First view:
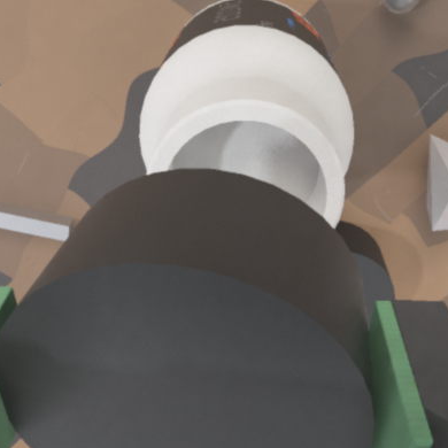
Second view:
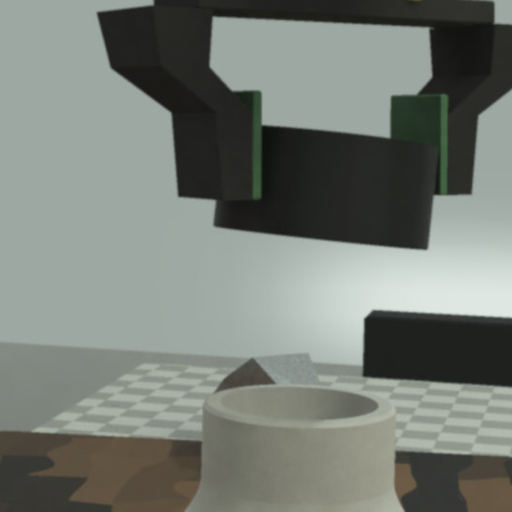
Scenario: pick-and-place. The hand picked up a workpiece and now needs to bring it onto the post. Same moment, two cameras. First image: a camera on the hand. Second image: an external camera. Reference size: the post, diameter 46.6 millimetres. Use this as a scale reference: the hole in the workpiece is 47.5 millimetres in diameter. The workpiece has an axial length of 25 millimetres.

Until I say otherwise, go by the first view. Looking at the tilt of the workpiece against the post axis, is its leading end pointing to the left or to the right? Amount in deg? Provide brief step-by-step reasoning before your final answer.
Leading end at [212, 305]
20 mm back along its center line: [187, 393]
If it were straight, that would be at [203, 392]
The difference has a component of 16.2 px to the left
At about 7.0 px/mm, that's 16.2 / 7.0 = 2.3 mm
Its rear end leans asin(2.3 / 20) = 7° that way, so its leading end points to the right
So: Right, 7°

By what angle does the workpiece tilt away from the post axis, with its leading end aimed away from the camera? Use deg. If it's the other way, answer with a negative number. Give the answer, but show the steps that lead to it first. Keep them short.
If it were straight, the workpiece would be seen about 39° from end-on
It's seen about 41° from end-on
Its rear end leans 41 - 39 = 2° further from the camera, so its leading end points nearer to the camera
So: -2
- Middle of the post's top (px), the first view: [245, 199]
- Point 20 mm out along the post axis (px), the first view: [243, 245]
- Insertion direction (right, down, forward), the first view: [0.00, -0.56, 0.83]
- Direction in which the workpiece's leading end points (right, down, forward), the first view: [0.12, -0.57, 0.81]
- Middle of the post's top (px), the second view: [299, 402]
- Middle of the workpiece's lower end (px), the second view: [320, 238]
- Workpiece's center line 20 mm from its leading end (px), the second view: [328, 156]
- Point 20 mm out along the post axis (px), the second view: [301, 320]
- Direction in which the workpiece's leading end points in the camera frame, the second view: [-0.11, 0.99, -0.04]
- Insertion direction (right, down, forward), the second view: [-0.02, 1.00, 0.04]
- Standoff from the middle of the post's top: 39.6 mm
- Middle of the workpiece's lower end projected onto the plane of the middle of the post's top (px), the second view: [316, 400]
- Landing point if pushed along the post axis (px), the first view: [223, 199]

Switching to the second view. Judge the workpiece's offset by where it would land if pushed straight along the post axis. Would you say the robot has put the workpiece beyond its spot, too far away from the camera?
Yes

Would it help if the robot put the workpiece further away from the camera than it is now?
No

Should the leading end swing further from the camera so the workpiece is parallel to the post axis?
Yes

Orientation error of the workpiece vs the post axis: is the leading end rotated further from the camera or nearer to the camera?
Nearer
